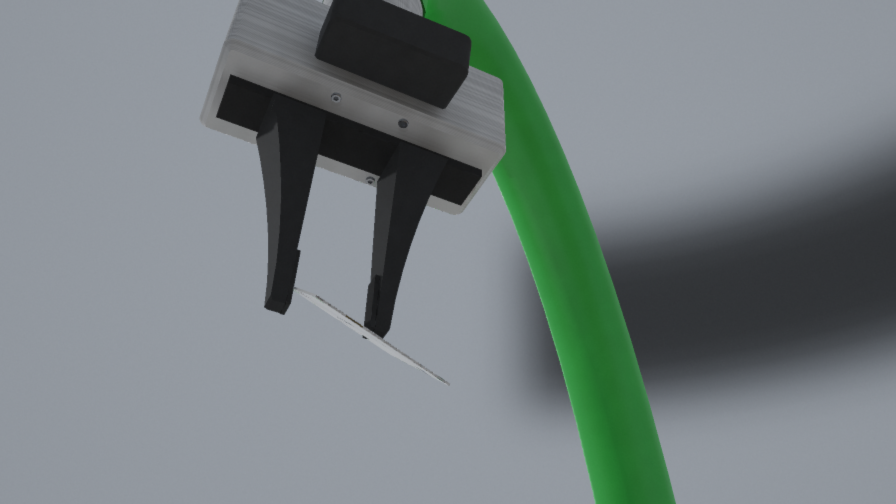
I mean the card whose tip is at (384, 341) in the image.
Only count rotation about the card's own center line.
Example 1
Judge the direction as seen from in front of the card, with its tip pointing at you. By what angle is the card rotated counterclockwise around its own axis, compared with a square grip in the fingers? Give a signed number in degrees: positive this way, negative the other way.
-17
